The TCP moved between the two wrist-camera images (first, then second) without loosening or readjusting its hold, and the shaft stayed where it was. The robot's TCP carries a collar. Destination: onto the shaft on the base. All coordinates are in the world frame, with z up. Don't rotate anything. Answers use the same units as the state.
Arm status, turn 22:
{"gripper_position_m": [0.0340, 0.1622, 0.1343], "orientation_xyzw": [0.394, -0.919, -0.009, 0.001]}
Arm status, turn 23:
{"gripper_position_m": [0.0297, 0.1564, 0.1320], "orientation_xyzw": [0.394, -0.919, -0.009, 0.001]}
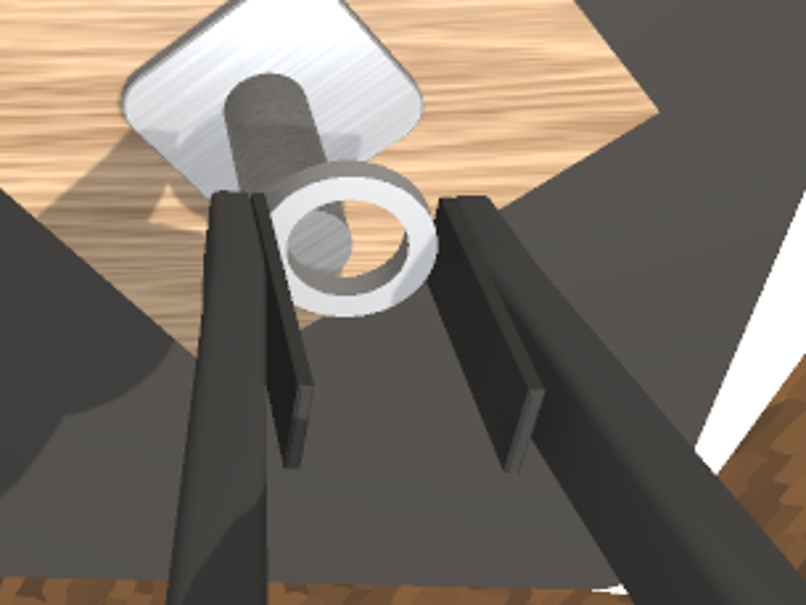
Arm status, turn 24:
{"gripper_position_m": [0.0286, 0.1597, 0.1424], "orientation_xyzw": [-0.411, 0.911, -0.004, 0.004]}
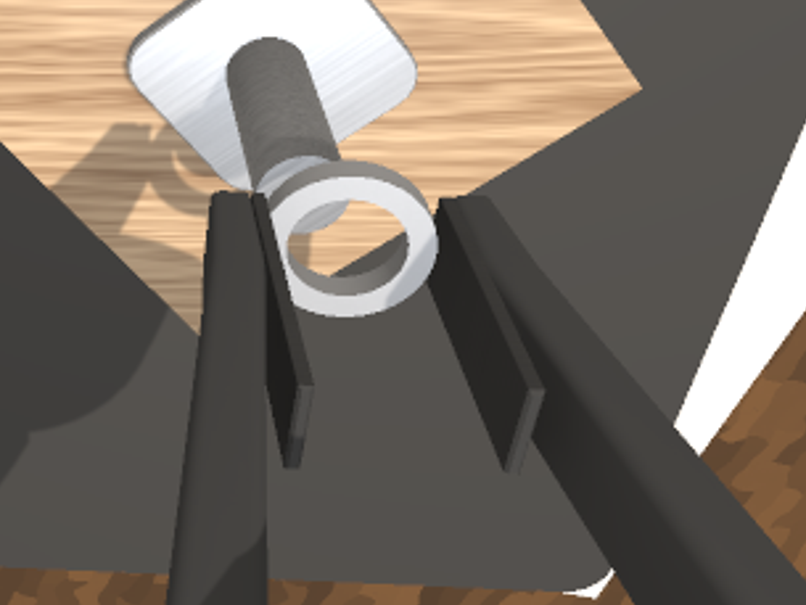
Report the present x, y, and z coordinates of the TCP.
[0.0286, 0.1597, 0.1424]
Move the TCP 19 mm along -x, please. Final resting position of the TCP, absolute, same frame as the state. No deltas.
[0.0096, 0.1597, 0.1424]
